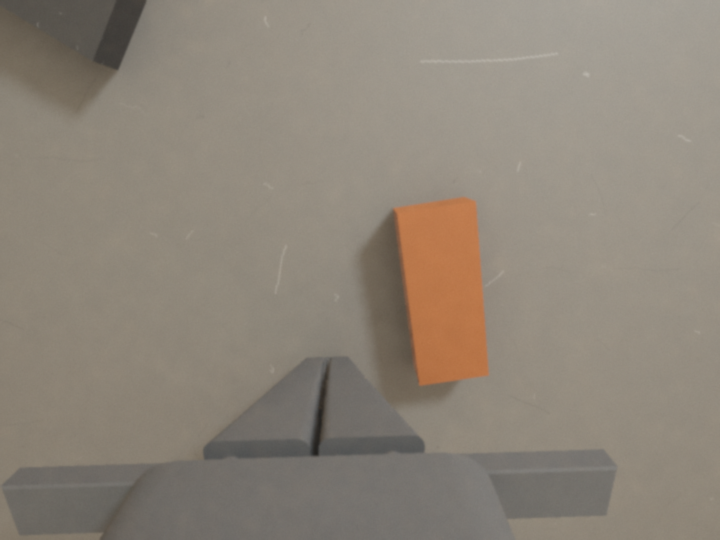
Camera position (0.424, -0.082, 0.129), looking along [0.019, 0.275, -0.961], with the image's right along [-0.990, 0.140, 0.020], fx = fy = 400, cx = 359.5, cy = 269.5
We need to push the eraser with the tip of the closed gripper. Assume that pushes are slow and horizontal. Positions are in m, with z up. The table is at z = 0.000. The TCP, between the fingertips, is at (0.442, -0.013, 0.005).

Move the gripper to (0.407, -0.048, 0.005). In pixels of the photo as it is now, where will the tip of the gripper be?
(420, 255)

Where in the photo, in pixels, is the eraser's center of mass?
(441, 292)

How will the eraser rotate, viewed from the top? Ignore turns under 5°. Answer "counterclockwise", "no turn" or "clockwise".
clockwise
